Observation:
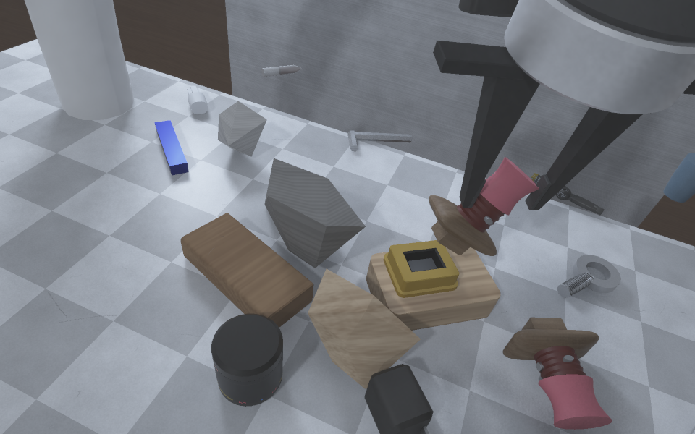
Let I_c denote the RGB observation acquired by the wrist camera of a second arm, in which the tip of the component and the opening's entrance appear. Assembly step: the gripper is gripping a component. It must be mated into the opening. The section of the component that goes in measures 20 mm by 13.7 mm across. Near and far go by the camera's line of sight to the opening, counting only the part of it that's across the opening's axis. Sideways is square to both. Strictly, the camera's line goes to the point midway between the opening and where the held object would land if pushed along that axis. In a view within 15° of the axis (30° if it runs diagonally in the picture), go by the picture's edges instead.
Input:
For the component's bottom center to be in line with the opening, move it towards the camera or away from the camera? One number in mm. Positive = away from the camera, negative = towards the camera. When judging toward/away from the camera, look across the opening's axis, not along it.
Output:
-10.0
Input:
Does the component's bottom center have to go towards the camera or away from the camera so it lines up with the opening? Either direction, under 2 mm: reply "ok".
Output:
towards
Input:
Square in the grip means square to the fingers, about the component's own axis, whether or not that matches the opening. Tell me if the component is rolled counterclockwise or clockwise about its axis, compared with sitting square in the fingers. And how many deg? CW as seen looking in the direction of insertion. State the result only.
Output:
counterclockwise, 2 degrees
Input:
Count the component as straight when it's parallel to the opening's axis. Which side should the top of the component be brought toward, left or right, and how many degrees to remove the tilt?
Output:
Left, 26°
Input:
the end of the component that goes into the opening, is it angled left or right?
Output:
left
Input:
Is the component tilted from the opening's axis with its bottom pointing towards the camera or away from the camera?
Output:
towards
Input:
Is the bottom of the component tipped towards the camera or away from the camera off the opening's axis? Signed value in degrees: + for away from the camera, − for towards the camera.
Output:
-24
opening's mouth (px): (424, 259)
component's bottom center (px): (445, 241)
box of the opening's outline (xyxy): [404, 249, 444, 270]
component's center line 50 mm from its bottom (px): (510, 183)
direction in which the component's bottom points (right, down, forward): [-0.63, 0.66, 0.40]
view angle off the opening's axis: 44 degrees
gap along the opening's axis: 10.4 mm
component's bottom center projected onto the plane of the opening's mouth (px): (440, 253)
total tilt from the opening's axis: 35 degrees
